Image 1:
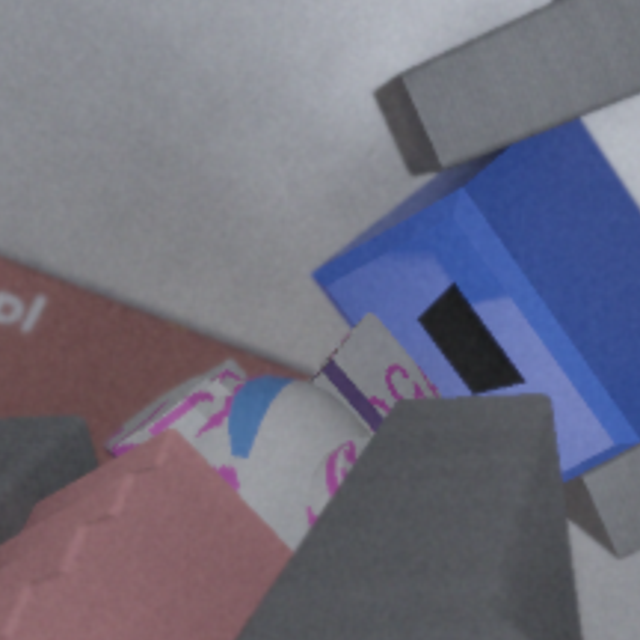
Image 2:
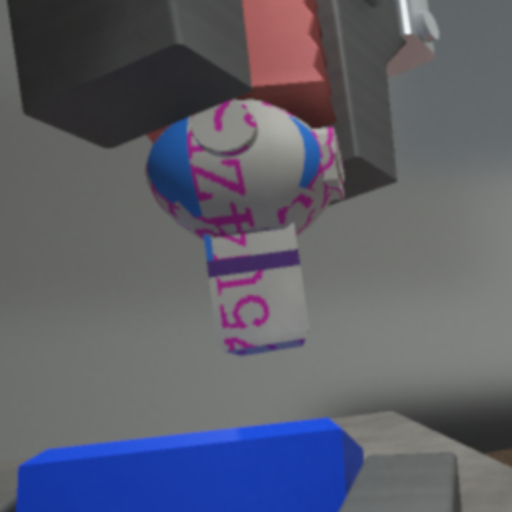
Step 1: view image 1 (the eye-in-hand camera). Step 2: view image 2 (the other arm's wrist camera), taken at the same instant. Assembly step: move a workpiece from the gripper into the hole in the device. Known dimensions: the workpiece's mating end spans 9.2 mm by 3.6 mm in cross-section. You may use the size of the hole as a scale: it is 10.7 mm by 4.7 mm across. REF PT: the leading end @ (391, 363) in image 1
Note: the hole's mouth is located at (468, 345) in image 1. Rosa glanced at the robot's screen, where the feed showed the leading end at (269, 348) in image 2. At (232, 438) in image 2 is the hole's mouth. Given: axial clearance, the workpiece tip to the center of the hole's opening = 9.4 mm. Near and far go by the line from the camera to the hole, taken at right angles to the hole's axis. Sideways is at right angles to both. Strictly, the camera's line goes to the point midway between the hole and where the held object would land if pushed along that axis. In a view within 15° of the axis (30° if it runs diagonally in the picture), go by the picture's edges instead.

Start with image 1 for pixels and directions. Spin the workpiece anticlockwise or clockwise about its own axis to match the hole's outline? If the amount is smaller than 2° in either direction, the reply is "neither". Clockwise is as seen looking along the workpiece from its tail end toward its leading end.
neither

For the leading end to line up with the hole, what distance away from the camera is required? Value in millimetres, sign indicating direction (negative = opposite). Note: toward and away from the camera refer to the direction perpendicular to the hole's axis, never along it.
0.5

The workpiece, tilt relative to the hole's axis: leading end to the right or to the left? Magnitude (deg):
5° left

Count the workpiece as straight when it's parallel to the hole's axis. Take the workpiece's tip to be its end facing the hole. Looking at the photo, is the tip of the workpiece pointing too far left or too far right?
It's pointing too far left.
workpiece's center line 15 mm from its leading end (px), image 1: (317, 474)
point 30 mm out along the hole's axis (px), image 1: (301, 551)
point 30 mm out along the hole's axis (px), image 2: (227, 173)
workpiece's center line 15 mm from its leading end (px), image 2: (251, 219)
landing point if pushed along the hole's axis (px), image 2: (272, 435)
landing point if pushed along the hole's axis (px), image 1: (436, 314)

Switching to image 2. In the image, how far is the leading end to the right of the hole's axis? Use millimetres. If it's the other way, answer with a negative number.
3.7
